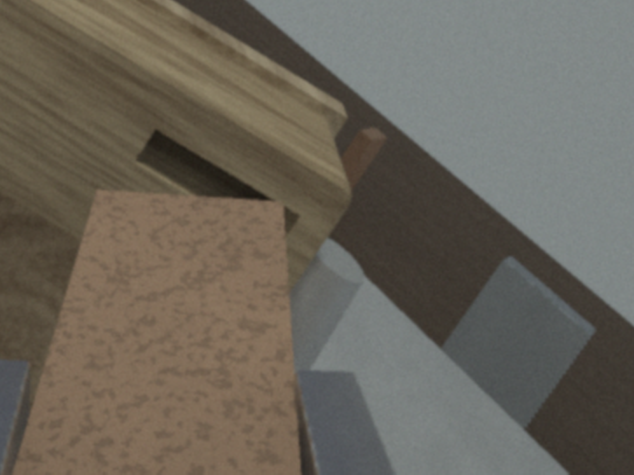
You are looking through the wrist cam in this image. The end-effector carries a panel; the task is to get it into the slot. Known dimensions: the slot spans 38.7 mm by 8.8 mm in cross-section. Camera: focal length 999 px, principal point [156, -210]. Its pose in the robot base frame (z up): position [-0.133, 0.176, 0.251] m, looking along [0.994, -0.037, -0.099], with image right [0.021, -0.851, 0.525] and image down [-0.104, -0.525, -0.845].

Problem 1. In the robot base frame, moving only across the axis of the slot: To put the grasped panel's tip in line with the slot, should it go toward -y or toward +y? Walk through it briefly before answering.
Move to the right ≈ 6.3 mm, along [0.00, -0.82, 0.57]
Move further from the camera ≈ 11.7 mm, along [0.00, -0.57, -0.82]
y: 6.3 × -0.82 + 11.7 × -0.57 = -11.8 mm
So: -y
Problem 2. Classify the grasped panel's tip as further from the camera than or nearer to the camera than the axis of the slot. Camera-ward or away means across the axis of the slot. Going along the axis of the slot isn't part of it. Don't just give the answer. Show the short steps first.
Tip at [188, 210], slot at [217, 189]
Gap along the axis ≈ 30.2 mm
Pushed straight in, it lands at [187, 141]
Its miss has a component of 49.4 px nearer to the camera
Scale that way ≈ 4.23 px/mm
Offset = 49.4 / 4.23 = 11.7 mm
So: Nearer
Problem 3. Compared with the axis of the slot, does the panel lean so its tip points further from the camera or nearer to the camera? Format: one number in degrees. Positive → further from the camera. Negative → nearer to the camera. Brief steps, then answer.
If it were straight, the panel would be seen about 29° from end-on
It's seen about 29° from end-on
Its back end leans 29 - 29 = 0°
So: 0
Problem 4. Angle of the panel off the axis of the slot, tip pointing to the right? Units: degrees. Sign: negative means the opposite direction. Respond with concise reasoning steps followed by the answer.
Tip at [188, 210]
50 mm back along its center line: [168, 391]
If it were straight, that would be at [192, 390]
The difference has a component of 24.3 px to the left
At about 6.85 px/mm, that's 24.3 / 6.85 = 3.5 mm
Its back end leans asin(3.5 / 50) = 4° that way, so its tip points to the right
So: +4
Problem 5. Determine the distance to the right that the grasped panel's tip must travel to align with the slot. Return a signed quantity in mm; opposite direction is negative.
+6.3
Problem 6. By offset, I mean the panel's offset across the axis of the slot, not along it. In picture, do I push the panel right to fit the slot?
Yes
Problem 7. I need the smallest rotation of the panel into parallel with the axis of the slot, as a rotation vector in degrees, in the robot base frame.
[0, 3, 3]
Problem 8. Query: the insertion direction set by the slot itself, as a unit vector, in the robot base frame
[1.00, 0.00, 0.00]
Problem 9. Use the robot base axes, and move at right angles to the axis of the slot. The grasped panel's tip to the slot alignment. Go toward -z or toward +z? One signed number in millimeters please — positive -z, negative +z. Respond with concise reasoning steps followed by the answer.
Move to the right ≈ 6.3 mm, along [0.00, -0.82, 0.57]
Move further from the camera ≈ 11.7 mm, along [0.00, -0.57, -0.82]
z: 6.3 × 0.57 + 11.7 × -0.82 = -6.0 mm
So: +6.0
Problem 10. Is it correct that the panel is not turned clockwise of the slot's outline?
Yes
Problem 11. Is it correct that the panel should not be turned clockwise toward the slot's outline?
No
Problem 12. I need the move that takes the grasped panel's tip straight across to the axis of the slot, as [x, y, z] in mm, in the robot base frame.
[0.0, -11.9, -6.0]
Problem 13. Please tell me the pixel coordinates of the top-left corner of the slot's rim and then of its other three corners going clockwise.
[155, 129], [300, 217], [279, 247], [135, 161]
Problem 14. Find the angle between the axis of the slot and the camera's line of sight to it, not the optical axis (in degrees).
28°
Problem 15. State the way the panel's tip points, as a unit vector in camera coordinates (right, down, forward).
[0.09, -0.11, 0.99]
